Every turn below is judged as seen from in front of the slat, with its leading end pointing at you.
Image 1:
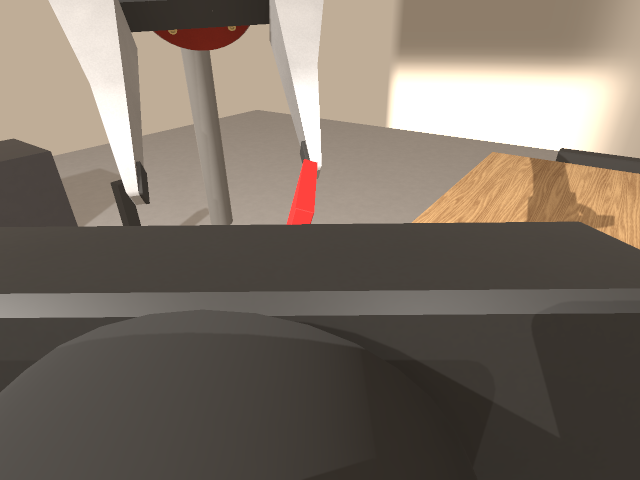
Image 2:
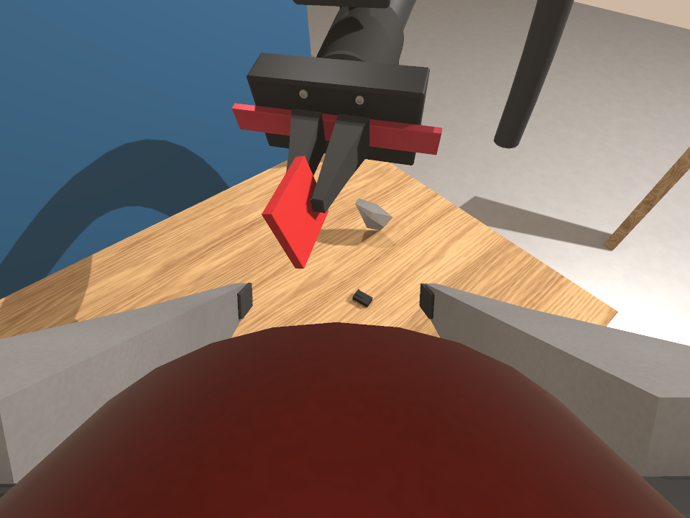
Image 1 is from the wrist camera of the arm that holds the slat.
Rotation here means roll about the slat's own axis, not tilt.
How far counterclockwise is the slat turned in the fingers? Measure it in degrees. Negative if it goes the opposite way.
16.6
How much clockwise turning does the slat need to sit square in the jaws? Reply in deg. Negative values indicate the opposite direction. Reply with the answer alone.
16.6
